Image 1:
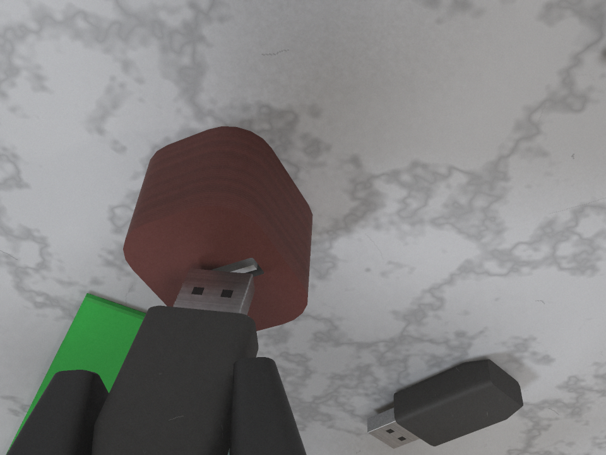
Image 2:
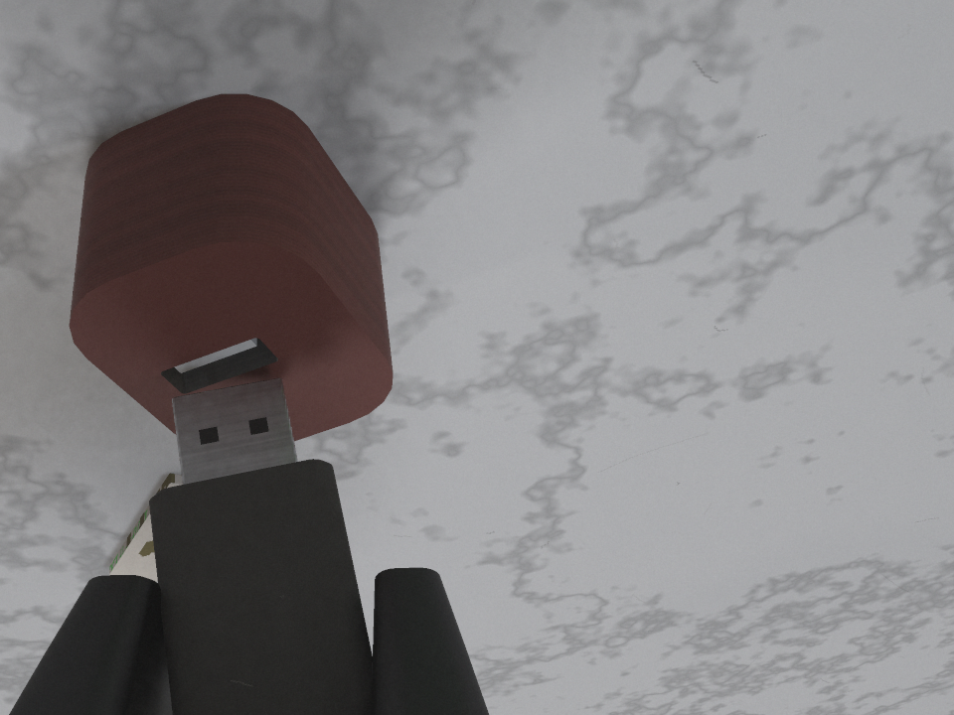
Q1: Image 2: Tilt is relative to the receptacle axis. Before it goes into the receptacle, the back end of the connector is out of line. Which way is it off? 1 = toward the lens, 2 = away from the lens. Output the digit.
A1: 2
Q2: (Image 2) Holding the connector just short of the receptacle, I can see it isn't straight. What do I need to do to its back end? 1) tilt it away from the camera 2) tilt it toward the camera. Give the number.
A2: 2
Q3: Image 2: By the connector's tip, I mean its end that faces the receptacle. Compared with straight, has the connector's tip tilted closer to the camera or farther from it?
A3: Closer to the camera.
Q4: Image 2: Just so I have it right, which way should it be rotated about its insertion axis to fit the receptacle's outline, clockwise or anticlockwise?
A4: Anticlockwise
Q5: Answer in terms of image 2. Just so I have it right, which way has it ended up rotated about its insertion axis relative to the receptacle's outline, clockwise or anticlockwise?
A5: Clockwise
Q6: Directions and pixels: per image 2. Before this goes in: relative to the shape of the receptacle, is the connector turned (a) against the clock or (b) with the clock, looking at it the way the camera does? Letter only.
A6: b
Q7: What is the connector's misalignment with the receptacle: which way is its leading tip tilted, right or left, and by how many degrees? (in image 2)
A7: Left, 8 degrees
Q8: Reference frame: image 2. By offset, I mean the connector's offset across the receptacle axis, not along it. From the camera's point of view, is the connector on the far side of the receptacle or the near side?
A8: The far side
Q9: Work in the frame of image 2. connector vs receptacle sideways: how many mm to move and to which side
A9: 1.1 mm, left
